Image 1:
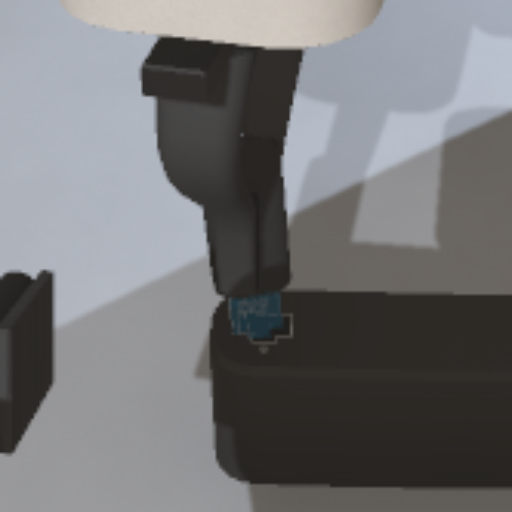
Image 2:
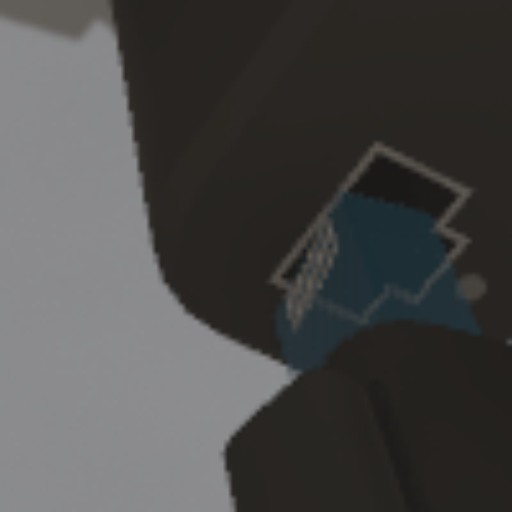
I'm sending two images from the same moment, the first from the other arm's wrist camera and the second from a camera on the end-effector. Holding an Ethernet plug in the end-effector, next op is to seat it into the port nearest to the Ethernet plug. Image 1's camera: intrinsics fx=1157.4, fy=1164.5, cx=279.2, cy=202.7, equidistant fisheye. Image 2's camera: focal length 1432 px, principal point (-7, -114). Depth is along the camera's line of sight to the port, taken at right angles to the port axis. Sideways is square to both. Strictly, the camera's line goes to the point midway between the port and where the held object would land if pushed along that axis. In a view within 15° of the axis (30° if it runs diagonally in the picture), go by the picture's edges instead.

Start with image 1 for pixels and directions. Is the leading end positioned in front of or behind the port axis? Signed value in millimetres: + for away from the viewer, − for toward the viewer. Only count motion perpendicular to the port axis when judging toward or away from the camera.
+0.3

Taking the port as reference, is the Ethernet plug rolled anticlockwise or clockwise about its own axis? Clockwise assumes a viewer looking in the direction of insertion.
anticlockwise

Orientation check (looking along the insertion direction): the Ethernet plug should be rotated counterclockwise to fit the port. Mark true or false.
False

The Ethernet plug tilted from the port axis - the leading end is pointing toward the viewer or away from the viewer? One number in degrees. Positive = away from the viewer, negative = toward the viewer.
+1

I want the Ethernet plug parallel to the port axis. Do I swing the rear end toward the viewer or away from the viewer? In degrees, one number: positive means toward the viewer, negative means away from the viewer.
-1

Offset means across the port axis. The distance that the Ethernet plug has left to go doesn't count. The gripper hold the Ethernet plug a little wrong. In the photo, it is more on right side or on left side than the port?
Left side
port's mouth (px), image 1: (265, 324)
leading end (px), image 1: (256, 321)
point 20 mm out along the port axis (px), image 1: (265, 260)
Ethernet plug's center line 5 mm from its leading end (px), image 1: (254, 306)
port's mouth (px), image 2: (369, 236)
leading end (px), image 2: (349, 264)
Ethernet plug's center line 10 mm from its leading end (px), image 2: (384, 370)
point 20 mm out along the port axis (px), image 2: (457, 450)
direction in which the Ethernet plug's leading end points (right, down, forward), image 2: [0.01, -0.43, 0.90]
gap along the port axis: 0.6 mm
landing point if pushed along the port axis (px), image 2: (348, 259)
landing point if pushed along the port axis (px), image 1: (256, 323)
